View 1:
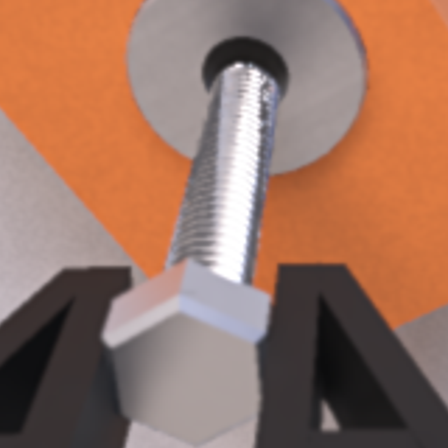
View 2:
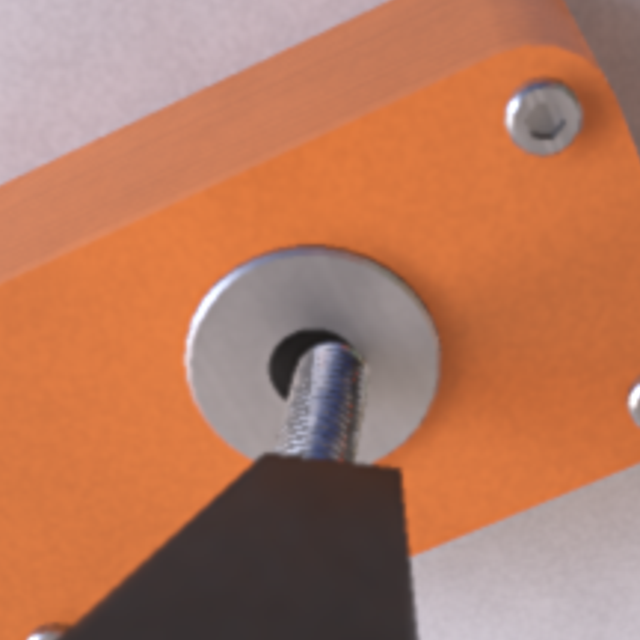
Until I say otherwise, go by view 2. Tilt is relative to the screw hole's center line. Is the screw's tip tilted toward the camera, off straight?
No.
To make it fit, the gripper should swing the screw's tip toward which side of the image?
Left
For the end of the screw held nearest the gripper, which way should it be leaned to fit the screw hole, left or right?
right
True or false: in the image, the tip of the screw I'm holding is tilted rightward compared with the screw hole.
True
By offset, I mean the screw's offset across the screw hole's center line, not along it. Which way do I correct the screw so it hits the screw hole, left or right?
left
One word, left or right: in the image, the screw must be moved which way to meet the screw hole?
left
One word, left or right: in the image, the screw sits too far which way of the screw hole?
right
